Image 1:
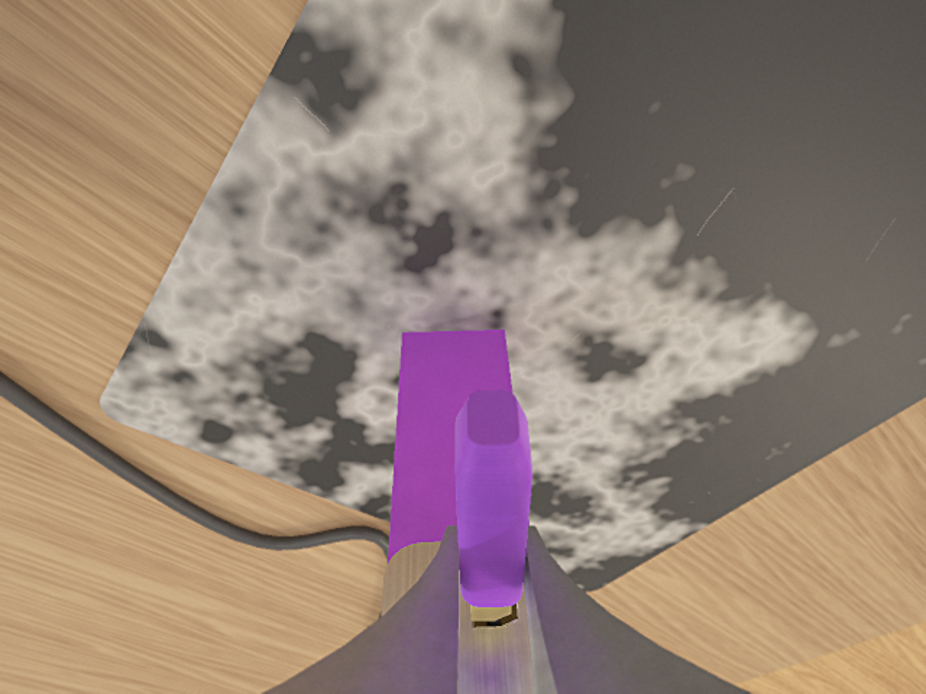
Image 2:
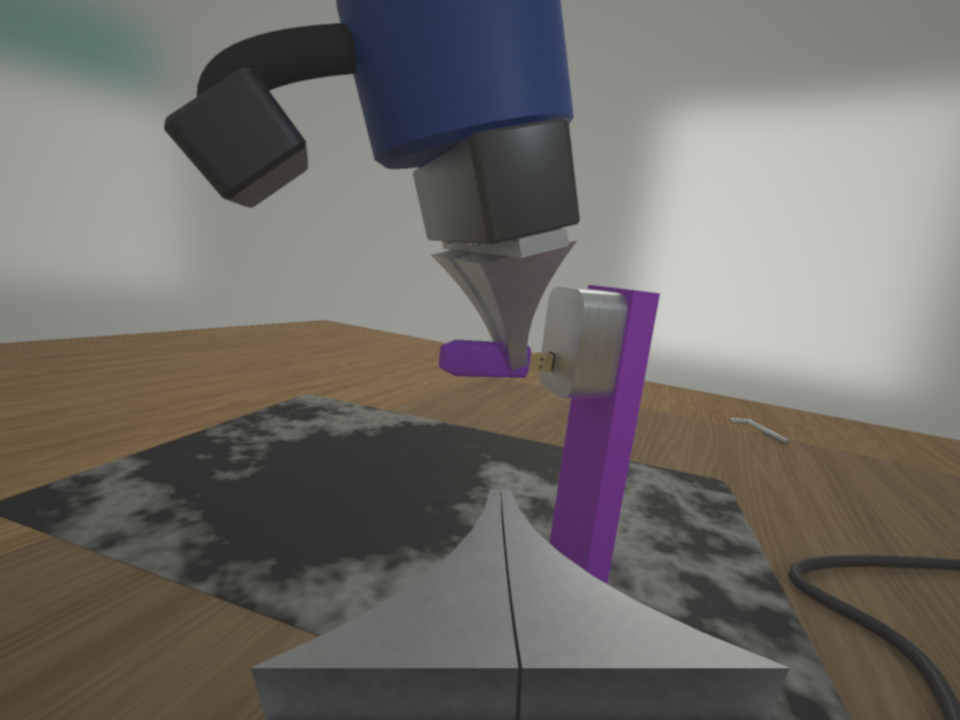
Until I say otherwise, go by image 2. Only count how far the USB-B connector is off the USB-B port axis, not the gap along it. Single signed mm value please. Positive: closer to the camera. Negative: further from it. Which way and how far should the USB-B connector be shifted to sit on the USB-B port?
-0.7
